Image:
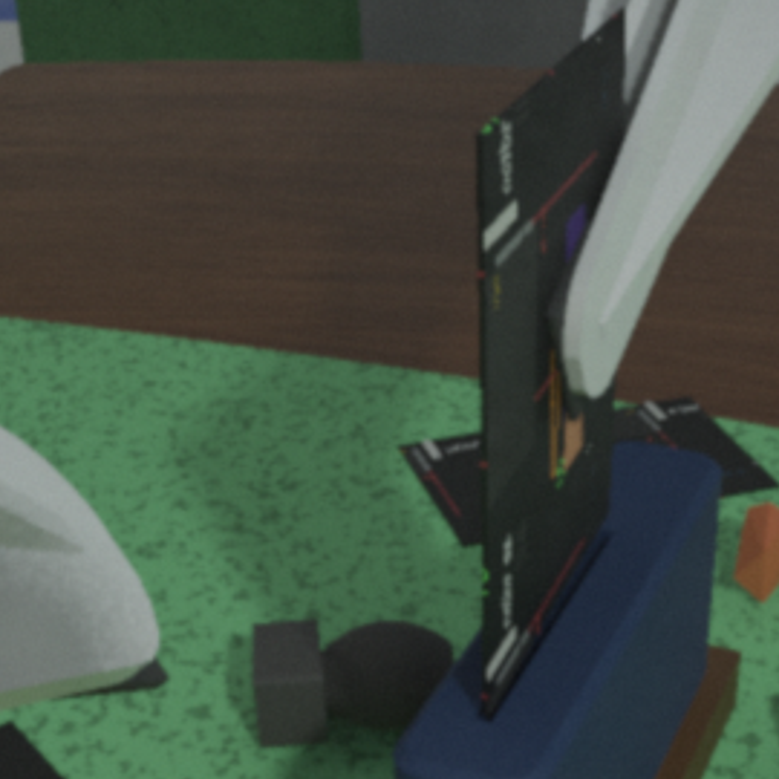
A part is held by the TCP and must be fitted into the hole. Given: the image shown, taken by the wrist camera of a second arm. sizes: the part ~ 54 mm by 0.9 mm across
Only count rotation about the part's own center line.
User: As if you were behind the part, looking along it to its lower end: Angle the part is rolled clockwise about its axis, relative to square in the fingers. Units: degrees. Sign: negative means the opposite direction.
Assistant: +0.1
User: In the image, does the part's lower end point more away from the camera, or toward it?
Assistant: Away
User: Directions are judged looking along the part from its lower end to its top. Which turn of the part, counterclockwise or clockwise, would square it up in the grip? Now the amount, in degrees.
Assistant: Clockwise, 0.1°
